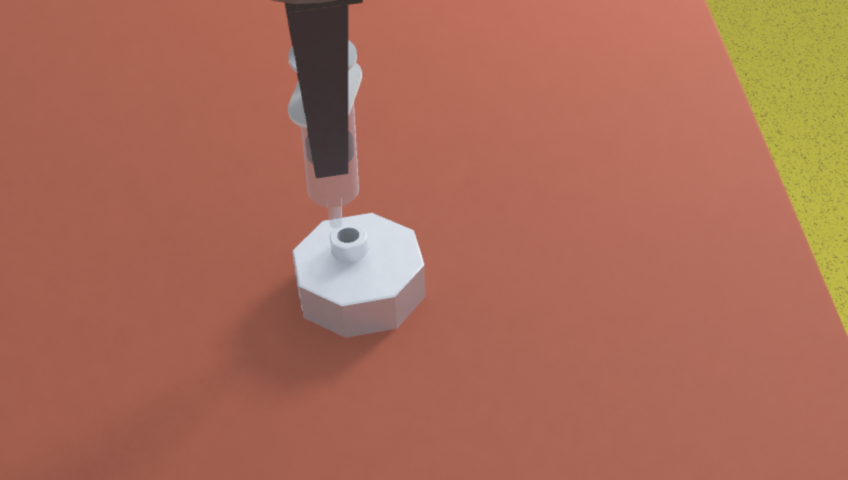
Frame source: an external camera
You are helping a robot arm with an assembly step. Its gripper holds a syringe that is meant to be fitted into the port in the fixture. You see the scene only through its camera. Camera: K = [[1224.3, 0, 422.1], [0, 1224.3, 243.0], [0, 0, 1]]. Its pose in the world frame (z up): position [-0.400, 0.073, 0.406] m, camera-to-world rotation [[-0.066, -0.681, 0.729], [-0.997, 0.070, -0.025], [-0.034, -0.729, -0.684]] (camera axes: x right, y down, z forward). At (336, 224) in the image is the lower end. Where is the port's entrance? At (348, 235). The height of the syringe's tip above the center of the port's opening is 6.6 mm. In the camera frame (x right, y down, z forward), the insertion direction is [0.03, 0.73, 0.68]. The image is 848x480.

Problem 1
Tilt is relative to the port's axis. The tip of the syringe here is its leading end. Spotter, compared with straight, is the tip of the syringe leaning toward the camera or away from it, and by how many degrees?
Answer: Away from the camera, 3°
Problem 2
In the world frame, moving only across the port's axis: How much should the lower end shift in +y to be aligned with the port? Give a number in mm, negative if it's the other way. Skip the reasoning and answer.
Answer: -4.0
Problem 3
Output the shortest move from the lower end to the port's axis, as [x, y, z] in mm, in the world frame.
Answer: [0.7, -4.0, 0.0]
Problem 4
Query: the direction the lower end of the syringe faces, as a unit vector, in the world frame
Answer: [0.05, 0.03, -1.00]
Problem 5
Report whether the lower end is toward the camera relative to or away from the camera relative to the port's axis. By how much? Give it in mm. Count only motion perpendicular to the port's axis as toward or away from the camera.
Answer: Toward, 0.5 mm
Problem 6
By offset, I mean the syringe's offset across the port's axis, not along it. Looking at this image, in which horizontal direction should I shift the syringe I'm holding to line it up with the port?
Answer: To the right.
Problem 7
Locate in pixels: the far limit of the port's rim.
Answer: (347, 227)
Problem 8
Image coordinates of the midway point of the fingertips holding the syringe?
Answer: (327, 152)
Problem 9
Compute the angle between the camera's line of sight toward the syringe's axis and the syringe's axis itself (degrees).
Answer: 45°
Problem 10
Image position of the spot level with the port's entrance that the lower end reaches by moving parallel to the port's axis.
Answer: (337, 237)
